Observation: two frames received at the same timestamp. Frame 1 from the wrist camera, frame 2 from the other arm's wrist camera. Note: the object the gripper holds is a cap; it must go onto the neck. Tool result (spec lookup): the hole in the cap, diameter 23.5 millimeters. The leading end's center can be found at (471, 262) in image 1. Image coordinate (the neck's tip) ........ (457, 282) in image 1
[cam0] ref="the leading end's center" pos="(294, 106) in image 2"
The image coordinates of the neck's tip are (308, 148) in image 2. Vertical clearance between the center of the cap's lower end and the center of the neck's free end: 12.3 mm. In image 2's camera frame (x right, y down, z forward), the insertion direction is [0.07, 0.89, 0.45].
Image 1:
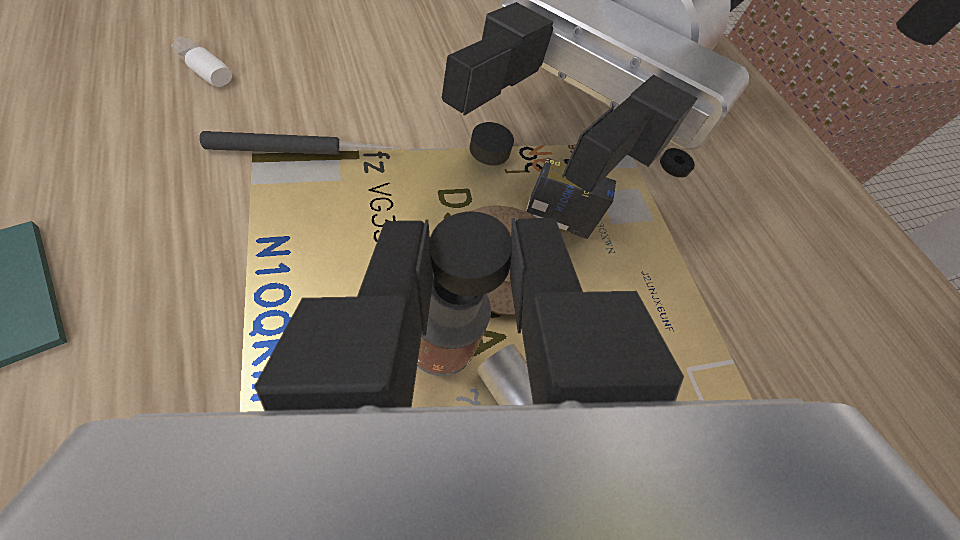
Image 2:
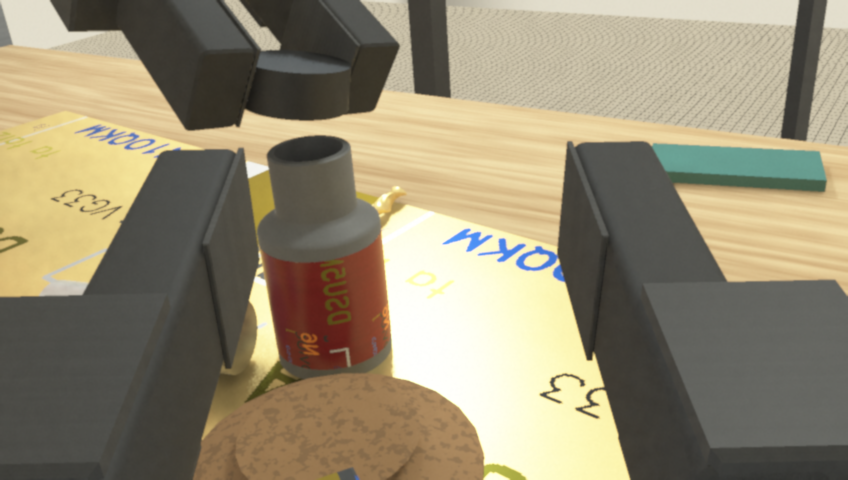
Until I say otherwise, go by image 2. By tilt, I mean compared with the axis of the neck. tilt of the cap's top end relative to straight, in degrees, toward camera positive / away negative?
-2°
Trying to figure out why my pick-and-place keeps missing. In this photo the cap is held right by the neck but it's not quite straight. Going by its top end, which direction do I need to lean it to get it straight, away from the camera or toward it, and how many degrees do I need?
Toward the camera, 2°
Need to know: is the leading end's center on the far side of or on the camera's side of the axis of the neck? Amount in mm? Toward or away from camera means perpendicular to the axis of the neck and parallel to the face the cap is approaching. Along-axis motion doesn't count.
Camera's side, 2.6 mm
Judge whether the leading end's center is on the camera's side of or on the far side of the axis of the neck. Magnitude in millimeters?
Camera's side, 2.6 mm
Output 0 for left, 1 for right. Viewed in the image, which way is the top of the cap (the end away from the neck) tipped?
1
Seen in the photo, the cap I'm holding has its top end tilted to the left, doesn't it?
No
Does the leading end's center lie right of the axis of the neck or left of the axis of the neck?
Left
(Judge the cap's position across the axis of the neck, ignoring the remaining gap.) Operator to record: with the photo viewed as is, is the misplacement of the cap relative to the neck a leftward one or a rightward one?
Leftward
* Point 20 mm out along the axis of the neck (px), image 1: (465, 253)
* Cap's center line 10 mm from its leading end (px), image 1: (470, 245)
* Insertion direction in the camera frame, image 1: [-0.17, 0.50, 0.85]
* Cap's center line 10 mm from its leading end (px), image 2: (296, 66)
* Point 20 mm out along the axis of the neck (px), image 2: (298, 72)
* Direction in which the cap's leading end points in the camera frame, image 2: [-0.10, 0.92, 0.39]
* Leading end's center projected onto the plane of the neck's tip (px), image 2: (301, 153)
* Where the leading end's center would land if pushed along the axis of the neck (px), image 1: (466, 280)
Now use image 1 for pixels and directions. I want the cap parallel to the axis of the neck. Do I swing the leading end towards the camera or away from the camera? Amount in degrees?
Away, 1°
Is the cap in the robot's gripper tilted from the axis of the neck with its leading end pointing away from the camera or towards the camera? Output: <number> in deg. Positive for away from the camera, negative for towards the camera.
-1
